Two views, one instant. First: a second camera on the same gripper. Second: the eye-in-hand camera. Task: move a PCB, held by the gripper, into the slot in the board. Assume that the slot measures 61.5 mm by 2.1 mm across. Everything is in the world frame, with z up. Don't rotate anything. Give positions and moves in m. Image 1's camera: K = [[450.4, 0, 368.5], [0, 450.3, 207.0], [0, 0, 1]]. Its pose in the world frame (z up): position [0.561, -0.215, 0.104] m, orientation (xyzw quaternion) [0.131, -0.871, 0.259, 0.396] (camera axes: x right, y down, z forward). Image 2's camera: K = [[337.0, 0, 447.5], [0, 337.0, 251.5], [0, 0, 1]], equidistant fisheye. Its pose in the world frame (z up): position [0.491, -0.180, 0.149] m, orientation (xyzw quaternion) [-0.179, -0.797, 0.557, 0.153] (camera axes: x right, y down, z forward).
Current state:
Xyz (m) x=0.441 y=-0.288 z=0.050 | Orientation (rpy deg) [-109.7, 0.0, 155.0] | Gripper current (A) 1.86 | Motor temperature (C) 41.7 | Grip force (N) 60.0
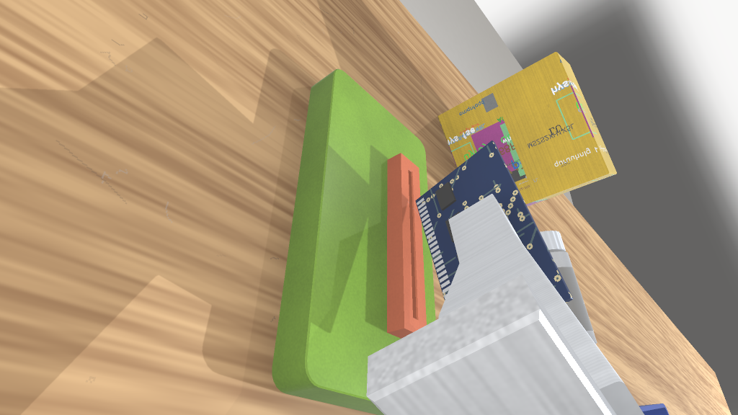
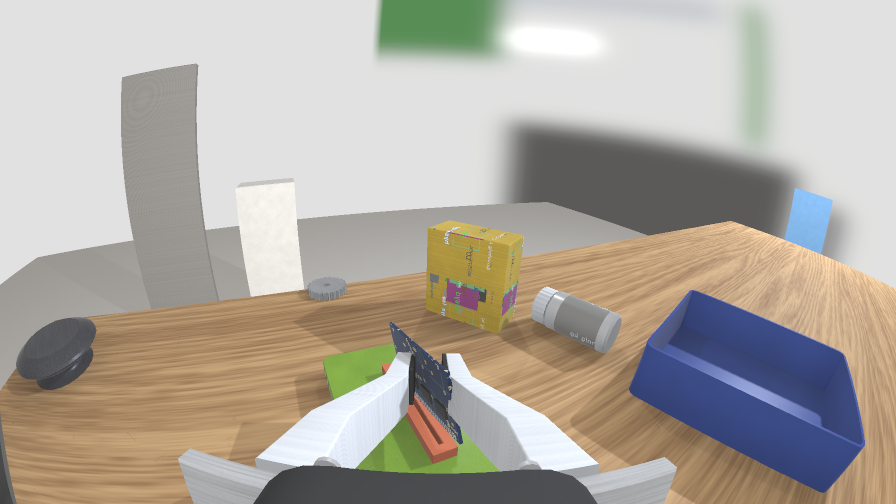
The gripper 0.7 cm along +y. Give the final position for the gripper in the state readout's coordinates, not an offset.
x=0.441 y=-0.281 z=0.050
